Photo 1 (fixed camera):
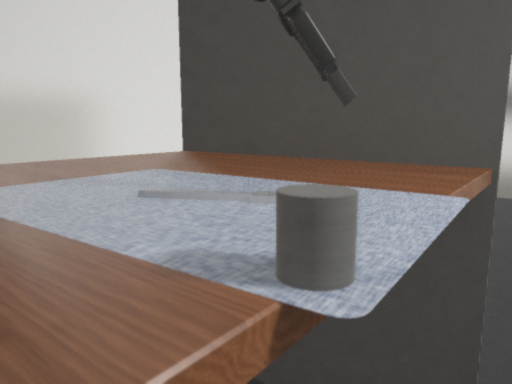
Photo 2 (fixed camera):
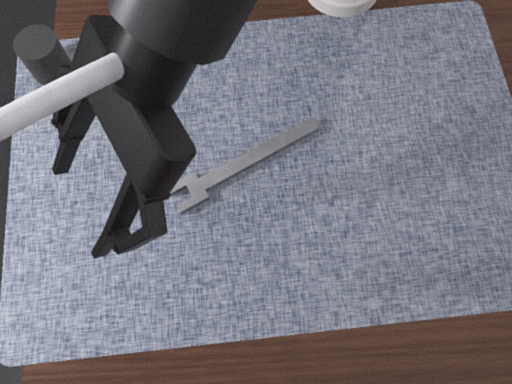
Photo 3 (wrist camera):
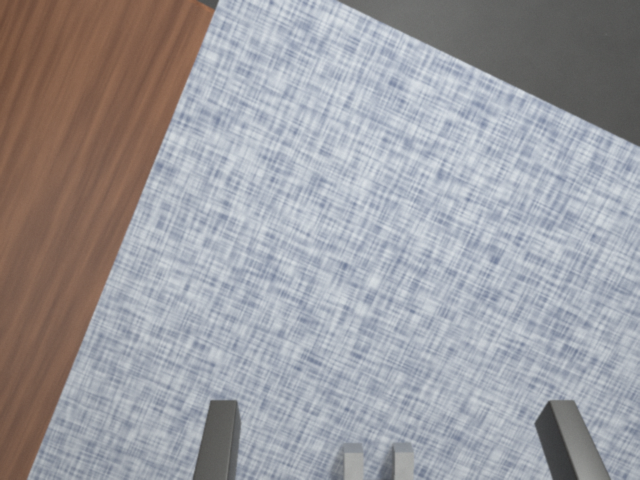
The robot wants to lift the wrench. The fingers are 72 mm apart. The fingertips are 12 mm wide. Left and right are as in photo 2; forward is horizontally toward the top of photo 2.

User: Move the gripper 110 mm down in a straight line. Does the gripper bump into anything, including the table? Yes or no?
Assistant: Yes
